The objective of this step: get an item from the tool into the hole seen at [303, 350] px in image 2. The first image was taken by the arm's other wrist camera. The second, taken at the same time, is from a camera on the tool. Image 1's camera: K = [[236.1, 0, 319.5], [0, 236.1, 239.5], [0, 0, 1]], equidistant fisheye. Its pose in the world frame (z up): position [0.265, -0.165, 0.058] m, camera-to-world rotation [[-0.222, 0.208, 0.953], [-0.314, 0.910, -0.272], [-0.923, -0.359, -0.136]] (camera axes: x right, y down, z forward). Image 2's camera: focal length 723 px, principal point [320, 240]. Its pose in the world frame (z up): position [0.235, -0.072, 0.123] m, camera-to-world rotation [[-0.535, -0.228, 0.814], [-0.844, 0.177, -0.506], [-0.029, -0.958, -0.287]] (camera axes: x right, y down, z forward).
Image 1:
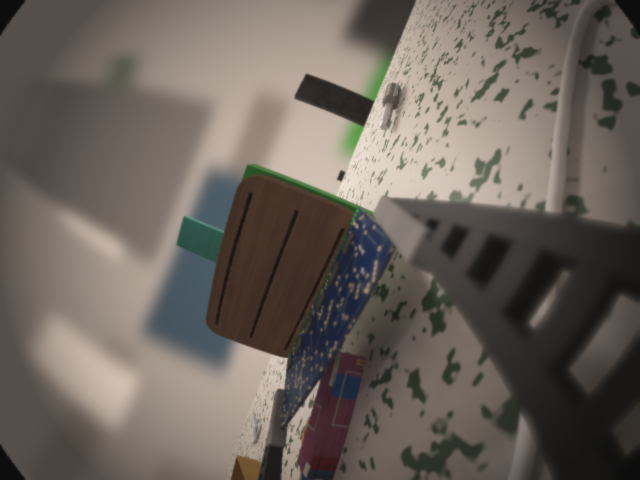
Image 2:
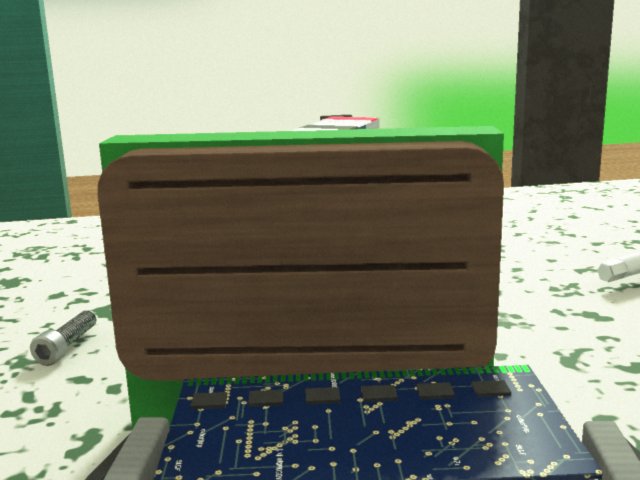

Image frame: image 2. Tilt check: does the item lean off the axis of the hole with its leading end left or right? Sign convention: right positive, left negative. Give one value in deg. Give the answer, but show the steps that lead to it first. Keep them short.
Leading end at [357, 374]
30 mm back along its center line: [368, 436]
If it were straight, that would be at [360, 436]
The difference has a component of 8.4 px right
At about 4.43 px/mm, that's 8.4 / 4.43 = 1.9 mm
Its back end leans asin(1.9 / 30) = 4° that way, so its leading end points left
=> -4

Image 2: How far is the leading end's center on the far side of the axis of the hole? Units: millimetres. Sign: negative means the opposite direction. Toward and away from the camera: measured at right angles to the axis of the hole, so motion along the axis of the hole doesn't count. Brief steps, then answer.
Image 2: leading end at [357, 374], hole at [303, 350]
Image 1: leading end at [319, 294], hole at [309, 300]
Let g be the gap along the axis, d the offset away from image 2's camera, and s the offset to the right in image 2
s ≈ 15.1 mm
In image 2 it looks 4.6 mm out along the axis: 0.43 g + 0.9 d - 0.07 s = 4.6
In image 1 it looks 4.4 mm across the axis (right is positive): 0.93 d + 0.38 s = 4.4
Solving: g = 16.2 mm, d = -1.4 mm
=> -1.4
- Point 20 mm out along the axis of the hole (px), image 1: [308, 322]
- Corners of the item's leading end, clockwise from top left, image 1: [355, 211], [358, 213], [291, 354], [288, 354]
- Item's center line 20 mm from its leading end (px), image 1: [320, 318]
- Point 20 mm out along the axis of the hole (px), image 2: [300, 383]
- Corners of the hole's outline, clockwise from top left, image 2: [152, 349], [457, 345], [457, 351], [153, 355]
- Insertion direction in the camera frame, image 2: [0.03, -0.29, 0.96]
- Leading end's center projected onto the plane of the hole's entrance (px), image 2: [356, 348]
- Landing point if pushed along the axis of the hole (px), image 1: [319, 278]
